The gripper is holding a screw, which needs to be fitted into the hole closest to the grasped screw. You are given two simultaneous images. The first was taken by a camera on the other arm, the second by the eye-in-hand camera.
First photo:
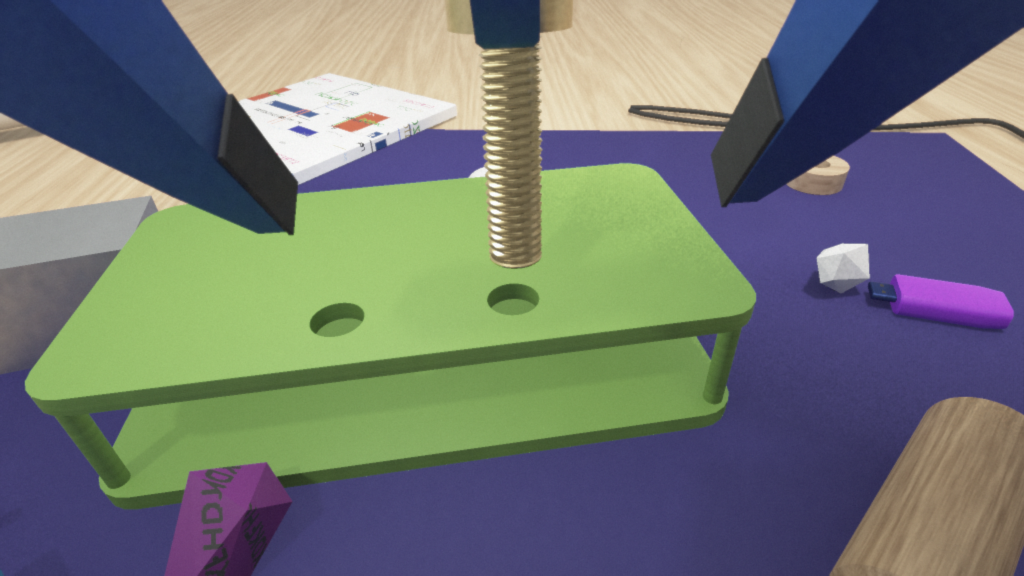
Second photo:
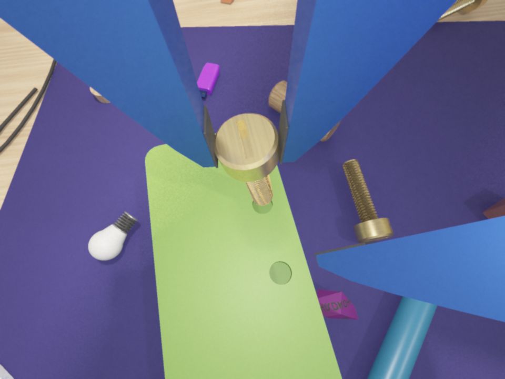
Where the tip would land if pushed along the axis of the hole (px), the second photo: (262, 202)
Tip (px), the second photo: (262, 196)

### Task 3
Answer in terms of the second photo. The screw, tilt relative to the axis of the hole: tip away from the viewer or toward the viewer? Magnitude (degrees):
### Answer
Away, 1°
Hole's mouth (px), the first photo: (513, 298)
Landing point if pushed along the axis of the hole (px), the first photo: (516, 298)

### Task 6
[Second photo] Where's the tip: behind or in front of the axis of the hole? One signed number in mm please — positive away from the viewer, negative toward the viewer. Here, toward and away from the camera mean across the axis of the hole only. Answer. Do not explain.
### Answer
+0.9
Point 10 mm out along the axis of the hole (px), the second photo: (262, 198)

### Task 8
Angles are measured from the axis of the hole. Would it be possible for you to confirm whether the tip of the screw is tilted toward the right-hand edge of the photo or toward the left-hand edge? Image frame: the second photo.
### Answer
It is tilted toward the right-hand edge.

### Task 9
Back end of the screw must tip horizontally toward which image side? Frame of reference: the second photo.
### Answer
Right
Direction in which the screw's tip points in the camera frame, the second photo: [0.15, 0.34, 0.93]
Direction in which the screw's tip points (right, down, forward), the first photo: [0.03, 0.87, 0.50]
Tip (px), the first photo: (515, 257)
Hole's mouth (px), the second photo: (262, 204)
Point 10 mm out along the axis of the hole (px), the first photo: (511, 263)
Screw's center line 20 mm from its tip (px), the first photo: (513, 170)
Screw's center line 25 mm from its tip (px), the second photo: (256, 177)

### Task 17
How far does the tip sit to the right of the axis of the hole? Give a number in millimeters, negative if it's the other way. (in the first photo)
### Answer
+0.9

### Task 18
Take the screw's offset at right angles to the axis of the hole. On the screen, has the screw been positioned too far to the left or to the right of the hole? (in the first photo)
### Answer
It has been positioned too far to the right.
